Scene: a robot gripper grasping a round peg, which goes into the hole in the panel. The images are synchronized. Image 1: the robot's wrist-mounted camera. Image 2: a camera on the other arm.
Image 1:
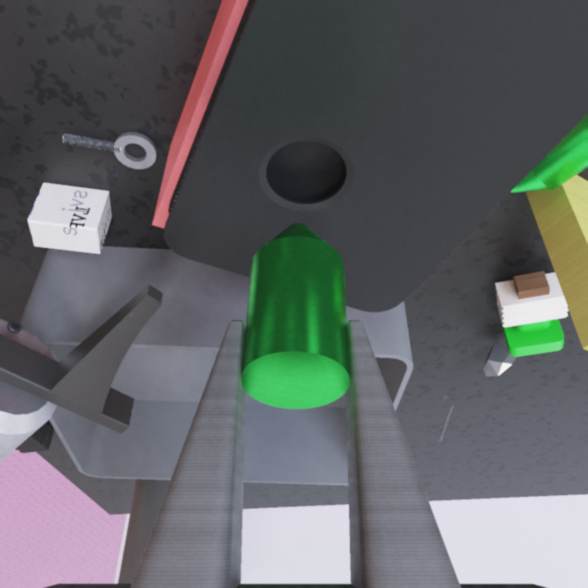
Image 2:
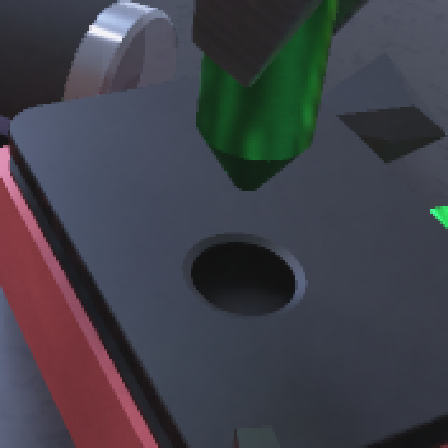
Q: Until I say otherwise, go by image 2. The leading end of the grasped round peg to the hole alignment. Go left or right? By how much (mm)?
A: 3 mm right
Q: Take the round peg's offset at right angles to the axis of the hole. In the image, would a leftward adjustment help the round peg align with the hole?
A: No
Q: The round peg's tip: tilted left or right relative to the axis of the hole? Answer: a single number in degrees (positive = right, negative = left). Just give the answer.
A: +1
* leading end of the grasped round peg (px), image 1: (298, 230)
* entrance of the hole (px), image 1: (306, 176)
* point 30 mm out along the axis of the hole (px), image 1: (306, 252)
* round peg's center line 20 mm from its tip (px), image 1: (297, 289)
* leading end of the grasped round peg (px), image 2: (246, 182)
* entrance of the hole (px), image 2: (244, 273)
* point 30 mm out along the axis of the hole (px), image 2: (267, 162)
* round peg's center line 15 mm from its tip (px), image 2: (255, 119)
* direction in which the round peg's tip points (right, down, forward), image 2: [0.00, 0.70, 0.71]
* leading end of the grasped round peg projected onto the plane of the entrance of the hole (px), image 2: (229, 273)
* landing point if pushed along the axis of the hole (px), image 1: (298, 169)
